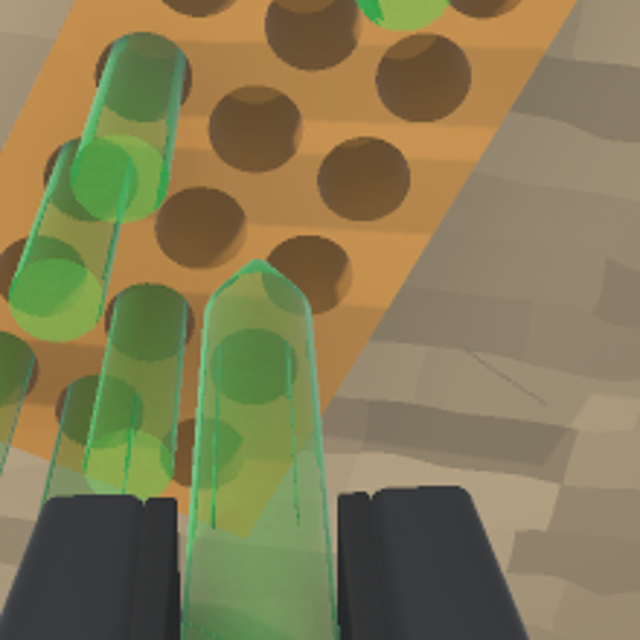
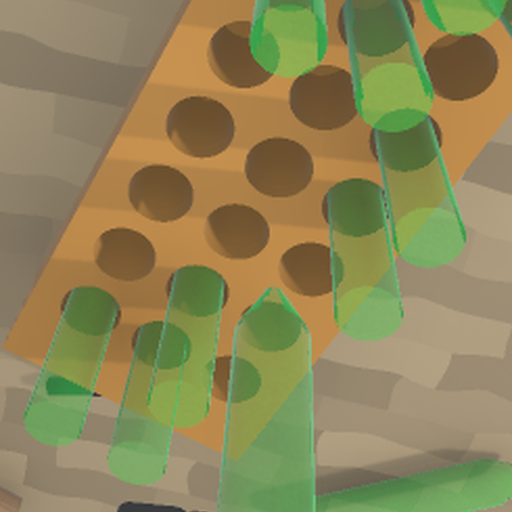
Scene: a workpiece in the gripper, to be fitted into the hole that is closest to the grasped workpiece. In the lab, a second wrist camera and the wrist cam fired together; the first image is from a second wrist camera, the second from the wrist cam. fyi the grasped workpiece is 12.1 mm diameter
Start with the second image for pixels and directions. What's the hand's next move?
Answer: It's lined up and straight, so slide it straight in.
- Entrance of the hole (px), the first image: (255, 129)
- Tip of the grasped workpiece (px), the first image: (257, 270)
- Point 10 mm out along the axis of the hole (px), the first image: (256, 157)
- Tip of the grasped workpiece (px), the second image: (273, 293)
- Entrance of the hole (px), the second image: (278, 168)
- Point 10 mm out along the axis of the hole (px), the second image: (277, 193)
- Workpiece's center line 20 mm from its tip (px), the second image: (270, 381)
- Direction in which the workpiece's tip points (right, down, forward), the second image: [0.12, -0.40, 0.91]
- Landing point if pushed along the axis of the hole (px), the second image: (278, 168)
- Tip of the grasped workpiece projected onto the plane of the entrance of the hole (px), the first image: (255, 129)
